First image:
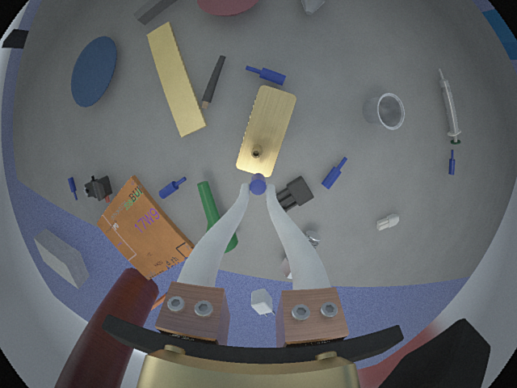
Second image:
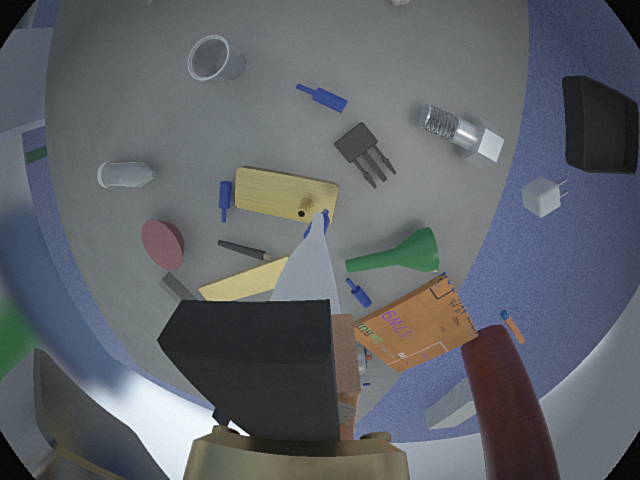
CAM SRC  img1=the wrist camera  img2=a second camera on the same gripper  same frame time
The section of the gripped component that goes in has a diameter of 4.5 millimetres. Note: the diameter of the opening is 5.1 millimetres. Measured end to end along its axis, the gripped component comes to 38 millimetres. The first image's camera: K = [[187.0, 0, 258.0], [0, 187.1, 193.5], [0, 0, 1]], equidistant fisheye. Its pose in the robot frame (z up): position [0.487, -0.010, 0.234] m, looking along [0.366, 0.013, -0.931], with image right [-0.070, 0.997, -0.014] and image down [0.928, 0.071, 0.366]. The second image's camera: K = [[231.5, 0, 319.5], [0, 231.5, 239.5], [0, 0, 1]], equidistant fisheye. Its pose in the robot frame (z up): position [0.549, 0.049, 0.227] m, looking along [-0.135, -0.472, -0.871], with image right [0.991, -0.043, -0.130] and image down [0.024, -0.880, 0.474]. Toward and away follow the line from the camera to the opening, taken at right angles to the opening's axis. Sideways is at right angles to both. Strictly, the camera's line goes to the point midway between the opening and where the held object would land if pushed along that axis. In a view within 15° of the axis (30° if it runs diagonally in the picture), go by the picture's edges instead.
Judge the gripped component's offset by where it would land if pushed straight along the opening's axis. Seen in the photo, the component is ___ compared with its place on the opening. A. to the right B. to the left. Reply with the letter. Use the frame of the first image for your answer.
A
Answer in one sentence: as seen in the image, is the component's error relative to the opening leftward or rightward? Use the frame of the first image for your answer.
Its error is rightward.
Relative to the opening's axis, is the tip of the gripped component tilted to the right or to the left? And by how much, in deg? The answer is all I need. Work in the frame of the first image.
0 degrees
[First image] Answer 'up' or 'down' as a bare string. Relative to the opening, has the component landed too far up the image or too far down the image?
down
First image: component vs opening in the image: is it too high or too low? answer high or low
low
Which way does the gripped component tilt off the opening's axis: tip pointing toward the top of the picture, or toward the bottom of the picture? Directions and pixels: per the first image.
down
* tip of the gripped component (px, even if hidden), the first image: [258, 175]
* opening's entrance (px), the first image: [255, 153]
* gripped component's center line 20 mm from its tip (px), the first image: [258, 181]
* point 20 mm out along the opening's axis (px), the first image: [255, 157]
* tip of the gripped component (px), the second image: [325, 211]
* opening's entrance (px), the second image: [301, 214]
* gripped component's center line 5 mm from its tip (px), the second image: [324, 214]
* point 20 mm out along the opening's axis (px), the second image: [295, 225]
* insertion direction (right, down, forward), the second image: [0.13, -0.47, 0.87]
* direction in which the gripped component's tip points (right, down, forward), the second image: [0.20, -0.47, 0.86]
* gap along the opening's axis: 4.4 mm
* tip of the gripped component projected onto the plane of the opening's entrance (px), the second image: [326, 209]
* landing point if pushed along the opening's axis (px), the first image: [258, 174]
